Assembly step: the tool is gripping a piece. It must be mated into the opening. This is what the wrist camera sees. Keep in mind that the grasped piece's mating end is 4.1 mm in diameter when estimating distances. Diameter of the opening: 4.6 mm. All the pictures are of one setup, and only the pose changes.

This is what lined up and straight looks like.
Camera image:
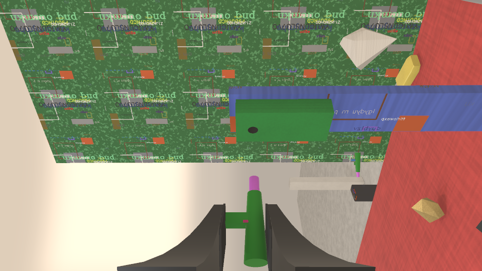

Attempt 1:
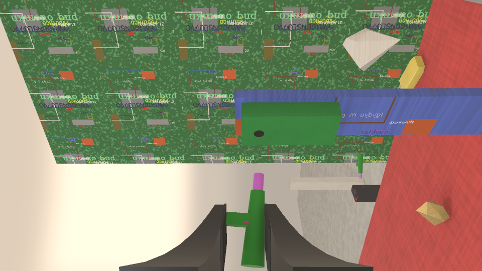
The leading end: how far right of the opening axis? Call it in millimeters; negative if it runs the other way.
-0.6

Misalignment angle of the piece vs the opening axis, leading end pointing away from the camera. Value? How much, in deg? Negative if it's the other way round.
-13

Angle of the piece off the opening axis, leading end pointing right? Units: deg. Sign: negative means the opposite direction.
+6

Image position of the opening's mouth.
(259, 133)

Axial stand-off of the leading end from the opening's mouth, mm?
23.0 mm

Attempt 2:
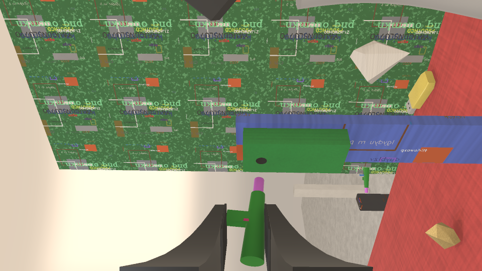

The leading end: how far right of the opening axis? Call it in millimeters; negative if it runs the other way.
-1.0

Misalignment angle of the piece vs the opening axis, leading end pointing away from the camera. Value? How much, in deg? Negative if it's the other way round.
+3

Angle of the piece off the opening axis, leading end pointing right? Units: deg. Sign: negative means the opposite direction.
+4

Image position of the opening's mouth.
(261, 160)

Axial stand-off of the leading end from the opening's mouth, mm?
7.5 mm

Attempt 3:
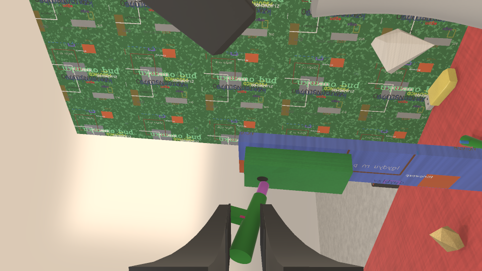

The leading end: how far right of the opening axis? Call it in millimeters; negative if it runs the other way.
+0.9

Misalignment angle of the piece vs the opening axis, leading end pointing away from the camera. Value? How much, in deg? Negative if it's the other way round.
+15

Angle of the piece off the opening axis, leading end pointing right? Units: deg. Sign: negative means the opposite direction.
+11

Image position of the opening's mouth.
(262, 179)

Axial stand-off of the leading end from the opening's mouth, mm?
2.6 mm

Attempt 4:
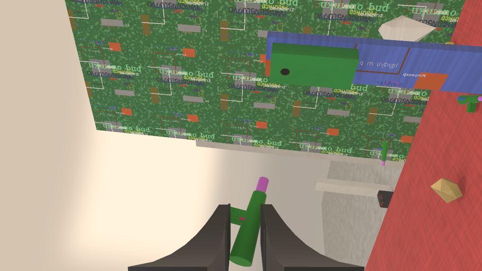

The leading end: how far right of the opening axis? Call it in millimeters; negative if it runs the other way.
-4.2

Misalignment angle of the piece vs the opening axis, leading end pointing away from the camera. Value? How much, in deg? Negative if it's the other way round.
0

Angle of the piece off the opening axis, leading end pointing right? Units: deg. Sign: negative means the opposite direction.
+8

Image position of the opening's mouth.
(285, 71)

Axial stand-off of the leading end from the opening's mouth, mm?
63.4 mm

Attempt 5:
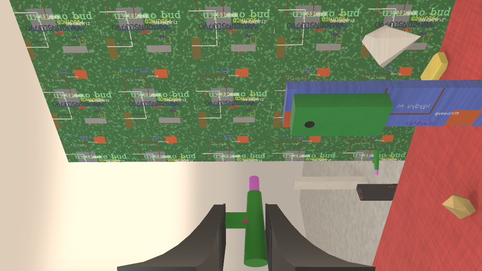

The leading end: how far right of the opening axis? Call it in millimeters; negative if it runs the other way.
-25.2

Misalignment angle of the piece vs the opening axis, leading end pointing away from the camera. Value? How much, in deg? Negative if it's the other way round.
0

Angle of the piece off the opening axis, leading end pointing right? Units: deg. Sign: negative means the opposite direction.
0

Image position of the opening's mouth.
(309, 124)

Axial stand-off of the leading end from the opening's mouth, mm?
28.1 mm

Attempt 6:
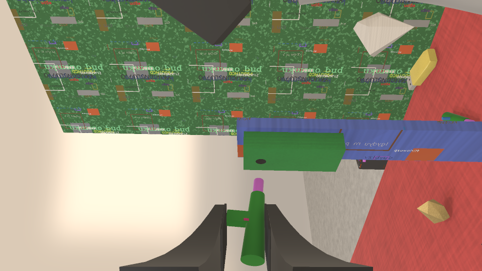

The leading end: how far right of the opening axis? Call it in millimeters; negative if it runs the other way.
-0.9

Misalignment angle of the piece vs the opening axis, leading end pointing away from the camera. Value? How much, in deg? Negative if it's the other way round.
+12

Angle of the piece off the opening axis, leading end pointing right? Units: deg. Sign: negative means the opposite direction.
+3

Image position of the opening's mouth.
(260, 161)

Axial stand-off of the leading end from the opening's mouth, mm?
11.5 mm

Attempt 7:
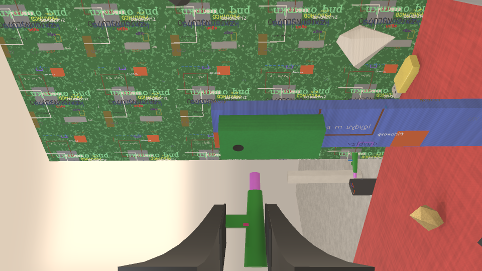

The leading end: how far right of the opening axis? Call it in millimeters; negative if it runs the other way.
+6.4

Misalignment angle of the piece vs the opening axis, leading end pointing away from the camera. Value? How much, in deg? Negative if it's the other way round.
-16

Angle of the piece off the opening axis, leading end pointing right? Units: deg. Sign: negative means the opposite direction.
+1

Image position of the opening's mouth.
(238, 148)

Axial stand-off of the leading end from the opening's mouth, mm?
12.6 mm
